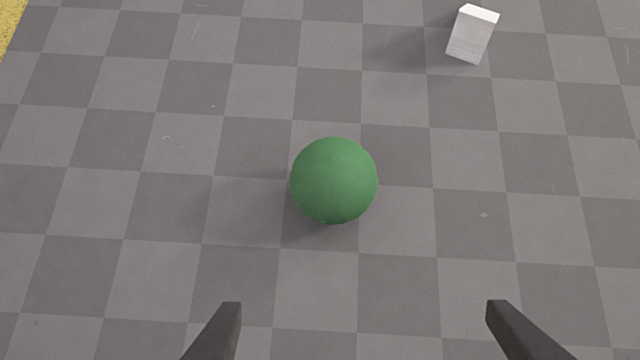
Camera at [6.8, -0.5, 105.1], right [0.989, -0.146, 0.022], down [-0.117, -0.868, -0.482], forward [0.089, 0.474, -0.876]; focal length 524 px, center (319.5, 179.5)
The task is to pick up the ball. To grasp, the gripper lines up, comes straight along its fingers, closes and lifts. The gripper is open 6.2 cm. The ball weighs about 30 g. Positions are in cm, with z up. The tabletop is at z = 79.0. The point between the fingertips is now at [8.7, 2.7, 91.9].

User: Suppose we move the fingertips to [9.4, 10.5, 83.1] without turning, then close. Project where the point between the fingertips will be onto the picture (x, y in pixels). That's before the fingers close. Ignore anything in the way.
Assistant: [329, 195]

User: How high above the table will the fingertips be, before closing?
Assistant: 4.1 cm

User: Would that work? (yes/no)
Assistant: no
